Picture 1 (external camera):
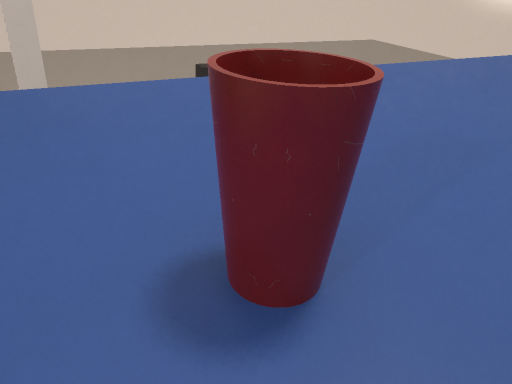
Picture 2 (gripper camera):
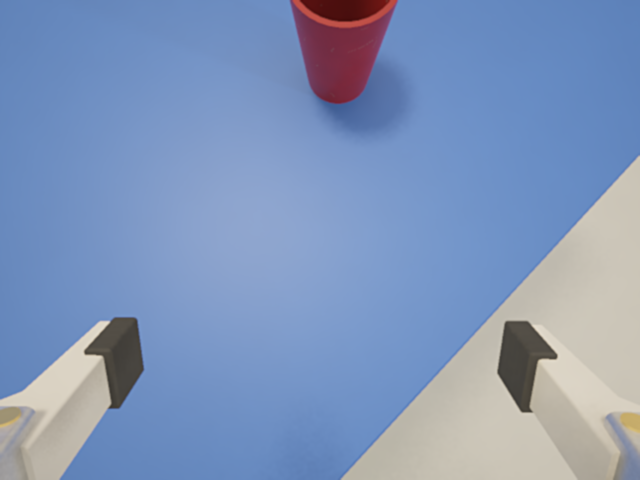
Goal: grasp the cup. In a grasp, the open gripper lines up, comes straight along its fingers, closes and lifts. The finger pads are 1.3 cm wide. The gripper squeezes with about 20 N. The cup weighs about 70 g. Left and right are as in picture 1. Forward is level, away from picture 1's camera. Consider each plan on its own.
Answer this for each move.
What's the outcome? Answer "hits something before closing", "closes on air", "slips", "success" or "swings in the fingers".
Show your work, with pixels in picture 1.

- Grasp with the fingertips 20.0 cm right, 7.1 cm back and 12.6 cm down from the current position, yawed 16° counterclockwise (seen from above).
Open fingertips: [279, 61] and [294, 117]
Their height above the table: 10.3 cm
Way in: clear.
The fingers overlap it by 1.2 cm from their tips.
Width at the pads: 7.1 cm
Once gripped, the pads press on it about 5° from head-on.
Weight: about 70 g
Center of mass: [282, 186]
The pads can hold that.
Answer: success

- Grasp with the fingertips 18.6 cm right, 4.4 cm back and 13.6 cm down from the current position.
Open fingertips: [220, 115] and [273, 70]
Their height above the table: 9.3 cm
Way in: a finger hits the cup at [214, 69].
Answer: hits something before closing

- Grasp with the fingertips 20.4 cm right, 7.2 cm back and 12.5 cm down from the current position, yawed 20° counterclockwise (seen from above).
Open fingertips: [281, 59] and [315, 115]
Their height above the table: 10.4 cm
Way in: clear.
The fingers overlap it by 1.1 cm from their tips.
Width at the pads: 7.1 cm
Once gripped, the pads press on it head-on.
Weight: about 70 g
Center of mass: [282, 186]
The pads can hold that.
Answer: success
